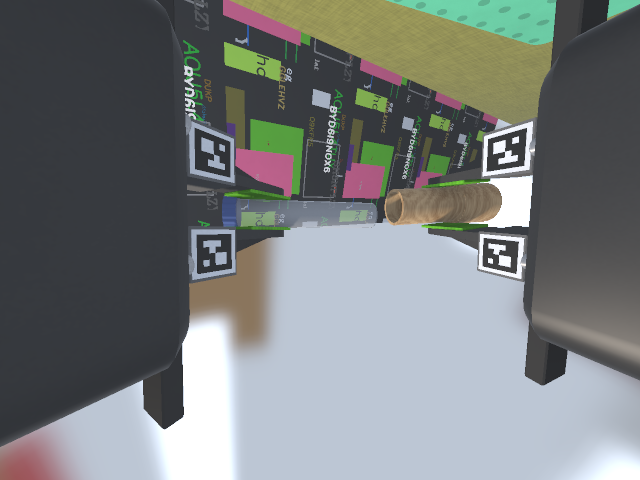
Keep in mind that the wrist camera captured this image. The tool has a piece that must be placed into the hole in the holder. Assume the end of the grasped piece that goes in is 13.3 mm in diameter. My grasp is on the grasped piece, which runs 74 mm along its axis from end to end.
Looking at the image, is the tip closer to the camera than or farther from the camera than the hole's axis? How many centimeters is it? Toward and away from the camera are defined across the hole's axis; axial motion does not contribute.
0.27 cm farther

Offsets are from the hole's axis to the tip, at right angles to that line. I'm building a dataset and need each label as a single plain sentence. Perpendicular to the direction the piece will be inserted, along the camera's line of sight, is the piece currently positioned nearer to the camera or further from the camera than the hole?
It is positioned further from the camera.

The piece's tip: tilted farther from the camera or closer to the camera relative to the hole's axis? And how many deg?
0.5 degrees closer

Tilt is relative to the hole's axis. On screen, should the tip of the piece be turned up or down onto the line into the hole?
up

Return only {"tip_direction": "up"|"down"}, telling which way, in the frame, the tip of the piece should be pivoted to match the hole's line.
{"tip_direction": "up"}

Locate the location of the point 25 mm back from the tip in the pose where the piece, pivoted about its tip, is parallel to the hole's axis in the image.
(326, 218)

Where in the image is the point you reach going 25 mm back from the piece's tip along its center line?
(326, 214)

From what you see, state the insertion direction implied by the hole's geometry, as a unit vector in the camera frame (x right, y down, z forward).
[0.98, -0.08, 0.18]

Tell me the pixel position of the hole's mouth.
(393, 207)

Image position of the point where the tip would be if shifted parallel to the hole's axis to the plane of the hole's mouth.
(390, 214)

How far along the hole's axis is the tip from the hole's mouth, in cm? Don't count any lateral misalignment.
1.07 cm

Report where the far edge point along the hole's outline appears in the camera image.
(385, 208)
